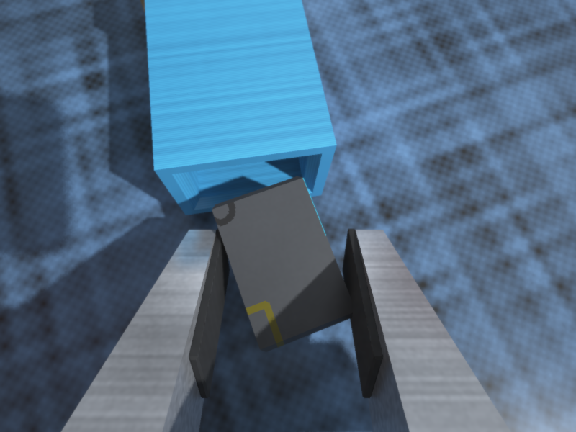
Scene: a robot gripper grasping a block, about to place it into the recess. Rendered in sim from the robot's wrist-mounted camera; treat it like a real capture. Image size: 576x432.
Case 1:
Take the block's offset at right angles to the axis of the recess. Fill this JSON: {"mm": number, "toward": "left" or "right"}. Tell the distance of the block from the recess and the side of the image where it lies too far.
{"mm": 0.8, "toward": "right"}
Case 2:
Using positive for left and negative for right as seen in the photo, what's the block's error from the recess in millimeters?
-0.8 mm
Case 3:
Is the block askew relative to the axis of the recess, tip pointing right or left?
Left
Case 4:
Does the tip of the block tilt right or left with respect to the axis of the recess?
Left
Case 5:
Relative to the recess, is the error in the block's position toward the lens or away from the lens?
Toward the lens
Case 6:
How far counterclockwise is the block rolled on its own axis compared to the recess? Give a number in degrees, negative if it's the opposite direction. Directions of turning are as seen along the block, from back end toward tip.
1
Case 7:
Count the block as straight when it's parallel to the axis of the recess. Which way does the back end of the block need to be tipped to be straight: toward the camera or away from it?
The back end needs to be tipped toward the camera.
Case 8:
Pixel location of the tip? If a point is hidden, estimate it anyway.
(257, 195)
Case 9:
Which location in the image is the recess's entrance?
(251, 184)
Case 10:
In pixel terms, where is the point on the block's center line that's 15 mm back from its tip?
(284, 269)
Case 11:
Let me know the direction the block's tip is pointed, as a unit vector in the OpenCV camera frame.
[-0.35, -0.92, 0.17]
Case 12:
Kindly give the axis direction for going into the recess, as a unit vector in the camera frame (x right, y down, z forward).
[-0.17, -0.93, 0.33]
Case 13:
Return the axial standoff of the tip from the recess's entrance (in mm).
3.9
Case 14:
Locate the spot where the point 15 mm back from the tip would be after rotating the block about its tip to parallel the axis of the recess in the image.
(269, 272)
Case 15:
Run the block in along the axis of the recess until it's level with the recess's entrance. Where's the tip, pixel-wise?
(254, 176)
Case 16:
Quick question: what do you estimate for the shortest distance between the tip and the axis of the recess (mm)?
3.8
